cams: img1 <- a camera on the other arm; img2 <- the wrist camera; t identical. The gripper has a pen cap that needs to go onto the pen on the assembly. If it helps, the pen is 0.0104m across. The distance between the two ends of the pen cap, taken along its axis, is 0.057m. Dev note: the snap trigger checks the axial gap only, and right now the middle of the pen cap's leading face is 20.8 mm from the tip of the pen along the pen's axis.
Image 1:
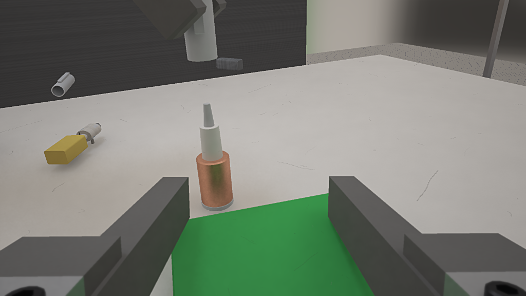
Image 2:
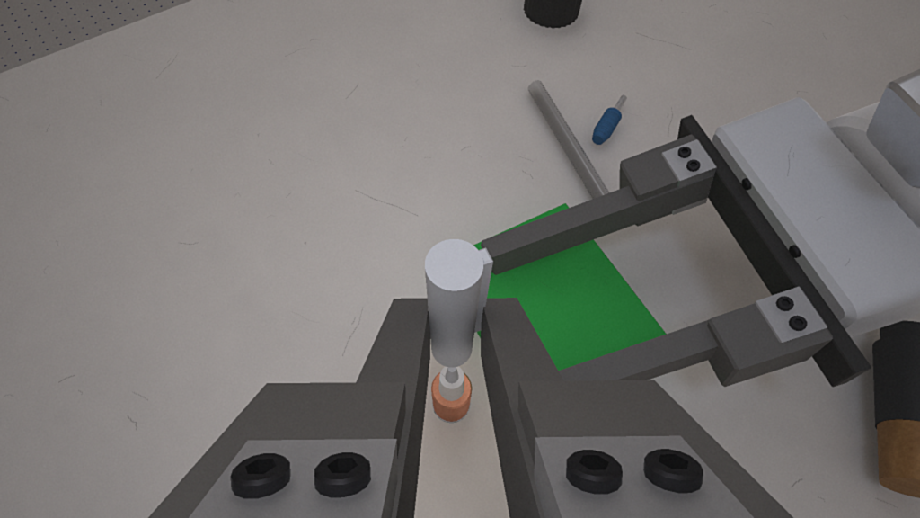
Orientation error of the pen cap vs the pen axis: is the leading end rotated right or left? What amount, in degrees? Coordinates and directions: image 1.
0°
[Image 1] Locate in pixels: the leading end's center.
(202, 58)
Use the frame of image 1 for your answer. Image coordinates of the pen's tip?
(206, 103)
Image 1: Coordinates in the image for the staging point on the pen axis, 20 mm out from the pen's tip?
(201, 60)
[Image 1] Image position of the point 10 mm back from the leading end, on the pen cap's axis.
(200, 35)
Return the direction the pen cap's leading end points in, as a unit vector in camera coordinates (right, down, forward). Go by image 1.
[0.04, 0.90, 0.43]
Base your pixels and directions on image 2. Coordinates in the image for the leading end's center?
(451, 347)
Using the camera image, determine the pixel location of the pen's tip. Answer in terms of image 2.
(452, 367)
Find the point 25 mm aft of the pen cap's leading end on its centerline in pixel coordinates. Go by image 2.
(452, 318)
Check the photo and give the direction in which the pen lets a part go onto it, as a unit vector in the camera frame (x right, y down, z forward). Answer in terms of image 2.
[-0.02, 0.49, 0.87]
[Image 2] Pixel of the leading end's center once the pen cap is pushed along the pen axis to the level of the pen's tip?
(451, 366)
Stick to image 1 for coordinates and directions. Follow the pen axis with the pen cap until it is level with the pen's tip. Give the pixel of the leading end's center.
(207, 103)
